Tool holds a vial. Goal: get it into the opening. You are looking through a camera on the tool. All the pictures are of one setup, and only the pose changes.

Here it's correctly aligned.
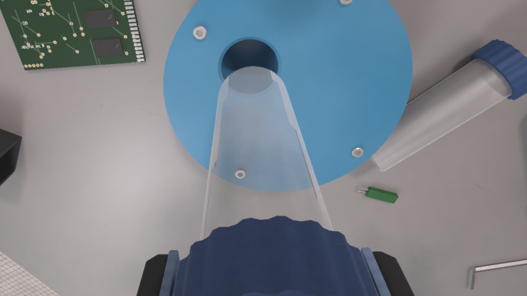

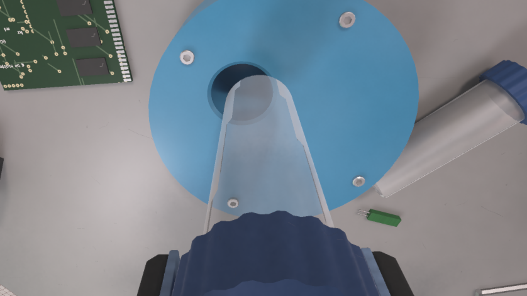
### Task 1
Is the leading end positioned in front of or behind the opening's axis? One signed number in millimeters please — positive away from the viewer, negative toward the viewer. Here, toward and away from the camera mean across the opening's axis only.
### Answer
-1.6
